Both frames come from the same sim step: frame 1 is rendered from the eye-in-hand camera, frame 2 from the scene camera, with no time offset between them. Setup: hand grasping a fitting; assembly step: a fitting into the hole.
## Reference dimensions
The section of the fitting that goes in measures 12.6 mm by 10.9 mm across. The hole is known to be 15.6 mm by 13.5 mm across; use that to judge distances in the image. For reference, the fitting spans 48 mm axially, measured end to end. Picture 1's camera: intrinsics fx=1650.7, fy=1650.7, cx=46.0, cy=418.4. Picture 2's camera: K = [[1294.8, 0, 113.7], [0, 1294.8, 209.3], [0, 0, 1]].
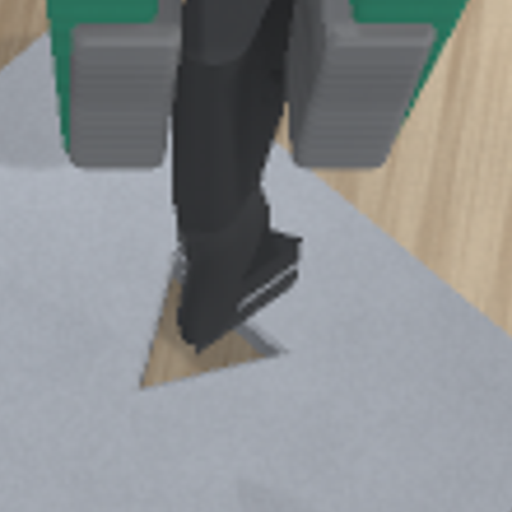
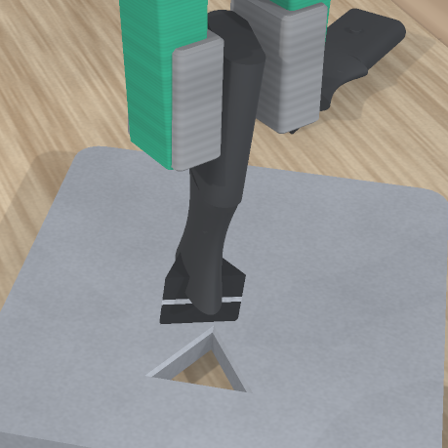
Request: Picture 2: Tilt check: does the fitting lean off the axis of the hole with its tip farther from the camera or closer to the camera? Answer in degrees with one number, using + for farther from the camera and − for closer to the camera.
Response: 0
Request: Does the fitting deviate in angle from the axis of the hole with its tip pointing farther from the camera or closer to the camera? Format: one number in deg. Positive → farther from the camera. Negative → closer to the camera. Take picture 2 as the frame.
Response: 0
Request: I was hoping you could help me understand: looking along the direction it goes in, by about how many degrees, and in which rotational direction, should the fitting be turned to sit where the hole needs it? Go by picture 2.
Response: 22° clockwise
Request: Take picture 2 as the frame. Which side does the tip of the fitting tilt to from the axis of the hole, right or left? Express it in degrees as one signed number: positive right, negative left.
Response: -4
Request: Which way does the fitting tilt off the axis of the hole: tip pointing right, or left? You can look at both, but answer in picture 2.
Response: Left
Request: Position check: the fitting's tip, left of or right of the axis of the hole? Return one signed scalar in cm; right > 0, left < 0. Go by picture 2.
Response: -0.2
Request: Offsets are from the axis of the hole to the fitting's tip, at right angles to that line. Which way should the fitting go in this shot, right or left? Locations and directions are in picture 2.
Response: It should go right.
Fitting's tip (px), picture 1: (222, 296)
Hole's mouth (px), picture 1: (198, 331)
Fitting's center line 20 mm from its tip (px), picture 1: (227, 188)
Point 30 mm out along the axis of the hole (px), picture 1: (218, 191)
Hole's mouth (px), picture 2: (203, 364)
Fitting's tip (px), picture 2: (193, 308)
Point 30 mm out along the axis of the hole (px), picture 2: (214, 212)
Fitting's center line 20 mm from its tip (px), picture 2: (209, 205)
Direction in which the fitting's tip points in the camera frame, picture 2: [-0.08, 0.81, 0.58]
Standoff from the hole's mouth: 1.1 cm
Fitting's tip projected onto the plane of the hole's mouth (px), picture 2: (190, 362)
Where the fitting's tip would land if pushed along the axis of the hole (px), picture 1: (214, 343)
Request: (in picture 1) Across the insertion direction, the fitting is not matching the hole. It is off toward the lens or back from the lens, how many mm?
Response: Toward the lens, 1 mm.
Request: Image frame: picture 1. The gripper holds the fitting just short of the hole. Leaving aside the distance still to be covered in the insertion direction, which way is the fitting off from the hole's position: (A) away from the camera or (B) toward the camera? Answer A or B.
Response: B
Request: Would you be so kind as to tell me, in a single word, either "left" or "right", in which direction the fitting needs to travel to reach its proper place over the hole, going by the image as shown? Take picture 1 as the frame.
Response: left
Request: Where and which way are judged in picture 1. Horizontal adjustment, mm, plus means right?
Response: -2 mm
